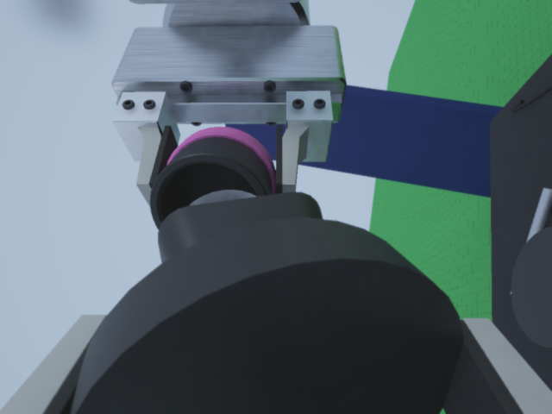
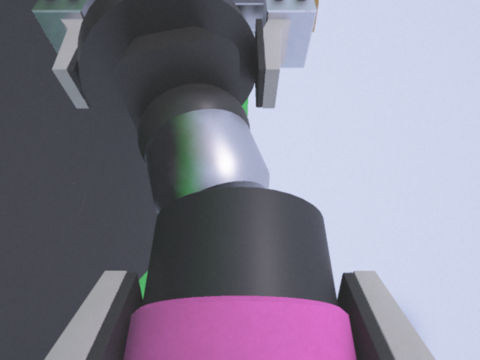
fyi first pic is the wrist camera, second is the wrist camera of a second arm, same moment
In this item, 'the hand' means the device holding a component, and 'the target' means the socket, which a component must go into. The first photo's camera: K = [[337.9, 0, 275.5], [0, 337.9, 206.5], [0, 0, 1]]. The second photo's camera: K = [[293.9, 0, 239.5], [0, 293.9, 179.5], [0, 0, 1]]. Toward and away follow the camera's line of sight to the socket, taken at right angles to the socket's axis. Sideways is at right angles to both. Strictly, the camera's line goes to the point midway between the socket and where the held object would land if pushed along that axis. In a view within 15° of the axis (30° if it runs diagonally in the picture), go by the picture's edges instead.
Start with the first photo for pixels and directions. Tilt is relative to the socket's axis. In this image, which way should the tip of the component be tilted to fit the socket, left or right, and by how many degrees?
Right, 17 degrees
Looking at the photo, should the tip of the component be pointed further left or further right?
It should be pointed further right.
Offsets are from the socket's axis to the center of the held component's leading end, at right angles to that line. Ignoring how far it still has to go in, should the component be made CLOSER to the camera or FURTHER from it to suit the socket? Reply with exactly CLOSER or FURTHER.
CLOSER
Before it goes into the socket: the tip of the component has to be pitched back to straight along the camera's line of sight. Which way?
Toward the lens
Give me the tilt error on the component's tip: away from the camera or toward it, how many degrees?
Away from the camera, 8°
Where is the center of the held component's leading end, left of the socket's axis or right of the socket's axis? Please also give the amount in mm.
right, 5.9 mm
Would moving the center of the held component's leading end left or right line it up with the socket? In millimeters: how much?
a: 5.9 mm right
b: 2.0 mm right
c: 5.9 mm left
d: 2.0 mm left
c
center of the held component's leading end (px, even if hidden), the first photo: (224, 231)
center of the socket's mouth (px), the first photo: (210, 211)
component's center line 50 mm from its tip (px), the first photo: (273, 371)
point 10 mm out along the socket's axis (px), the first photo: (203, 228)
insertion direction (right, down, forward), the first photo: [0.02, -0.44, 0.90]
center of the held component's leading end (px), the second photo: (220, 210)
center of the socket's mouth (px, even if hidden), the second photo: (240, 227)
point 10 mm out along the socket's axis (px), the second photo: (240, 189)
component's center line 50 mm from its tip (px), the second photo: (177, 82)
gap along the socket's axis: 5.9 mm
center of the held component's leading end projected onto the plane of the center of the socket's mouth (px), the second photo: (219, 233)
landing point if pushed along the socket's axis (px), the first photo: (226, 221)
